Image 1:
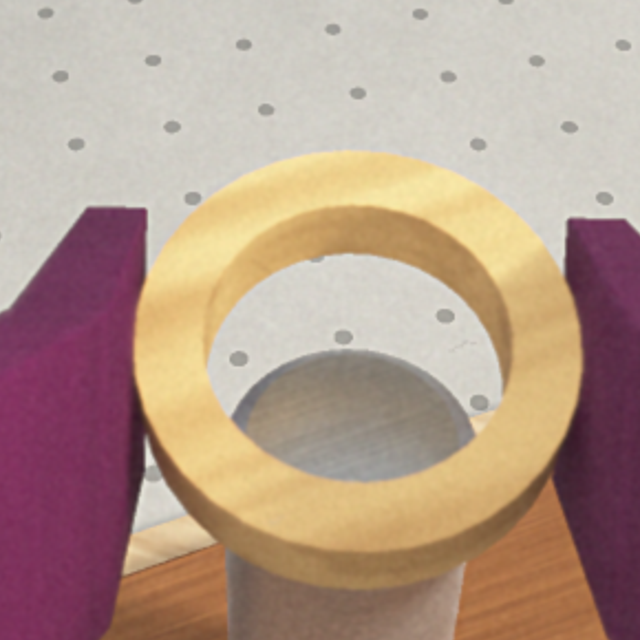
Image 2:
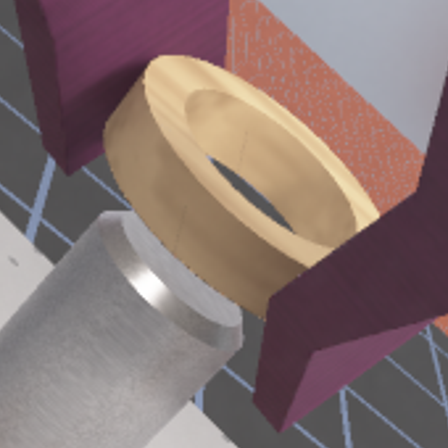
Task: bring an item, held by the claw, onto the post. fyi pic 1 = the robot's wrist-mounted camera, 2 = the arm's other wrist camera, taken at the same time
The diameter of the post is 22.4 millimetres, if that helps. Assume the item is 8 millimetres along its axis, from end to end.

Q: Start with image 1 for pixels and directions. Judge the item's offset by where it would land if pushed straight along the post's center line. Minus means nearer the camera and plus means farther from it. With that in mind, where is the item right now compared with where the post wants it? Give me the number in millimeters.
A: +0.7 mm

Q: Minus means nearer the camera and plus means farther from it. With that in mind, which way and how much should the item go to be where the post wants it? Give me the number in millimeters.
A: -0.7 mm

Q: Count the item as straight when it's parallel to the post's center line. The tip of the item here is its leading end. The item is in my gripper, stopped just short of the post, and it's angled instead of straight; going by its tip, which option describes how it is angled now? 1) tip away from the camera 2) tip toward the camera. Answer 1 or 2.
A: 1

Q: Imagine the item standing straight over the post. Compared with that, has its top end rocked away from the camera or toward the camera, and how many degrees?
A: Toward the camera, 8 degrees.
